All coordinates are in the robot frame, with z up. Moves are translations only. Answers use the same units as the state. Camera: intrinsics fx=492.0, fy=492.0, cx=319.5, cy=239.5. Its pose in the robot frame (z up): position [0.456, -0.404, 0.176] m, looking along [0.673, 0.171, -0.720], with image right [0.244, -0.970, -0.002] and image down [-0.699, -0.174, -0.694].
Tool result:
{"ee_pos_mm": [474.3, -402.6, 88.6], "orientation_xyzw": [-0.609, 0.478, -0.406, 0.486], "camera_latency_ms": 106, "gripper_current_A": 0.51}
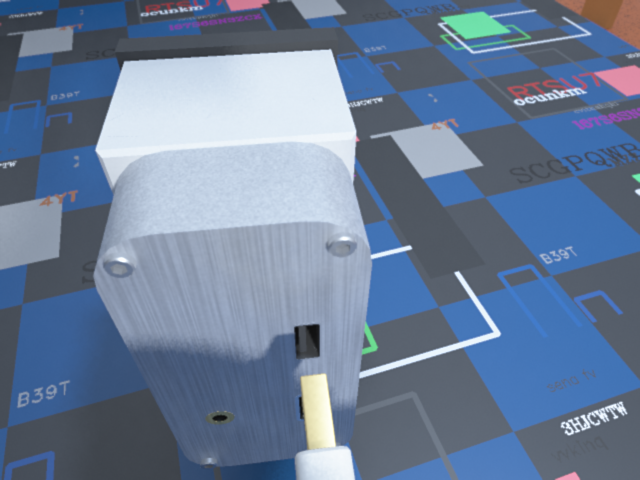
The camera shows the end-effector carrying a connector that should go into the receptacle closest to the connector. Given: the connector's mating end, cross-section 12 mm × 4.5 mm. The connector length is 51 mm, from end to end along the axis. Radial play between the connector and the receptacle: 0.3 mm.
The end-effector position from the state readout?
[474.3, -402.6, 88.6]
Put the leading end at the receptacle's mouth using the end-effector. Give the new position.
[485.7, -398.3, 83.4]
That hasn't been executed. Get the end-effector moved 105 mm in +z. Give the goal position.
[474.3, -402.6, 193.6]
